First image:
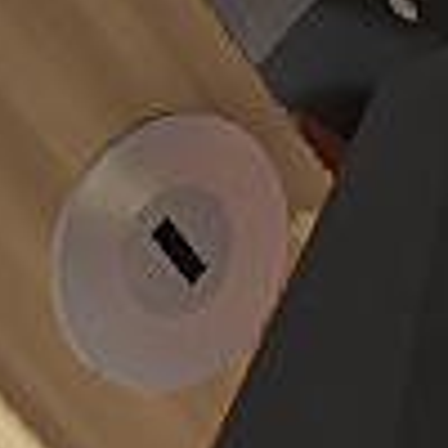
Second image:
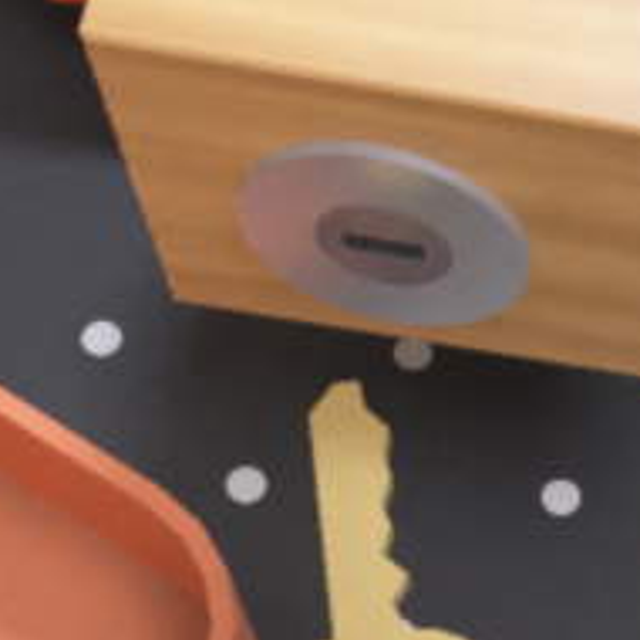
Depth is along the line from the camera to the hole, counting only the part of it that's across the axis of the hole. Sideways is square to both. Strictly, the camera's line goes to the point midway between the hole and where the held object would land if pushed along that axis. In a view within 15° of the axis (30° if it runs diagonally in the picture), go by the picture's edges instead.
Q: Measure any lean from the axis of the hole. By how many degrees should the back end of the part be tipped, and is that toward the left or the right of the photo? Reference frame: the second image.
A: 17°, toward the left.
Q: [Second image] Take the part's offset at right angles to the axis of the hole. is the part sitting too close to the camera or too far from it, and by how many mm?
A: too far from the camera, 7.5 mm
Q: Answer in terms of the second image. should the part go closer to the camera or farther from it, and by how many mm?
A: closer to the camera, 7.5 mm
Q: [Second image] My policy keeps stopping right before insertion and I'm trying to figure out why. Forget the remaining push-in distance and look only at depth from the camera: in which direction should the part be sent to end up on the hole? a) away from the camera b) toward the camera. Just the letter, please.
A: b
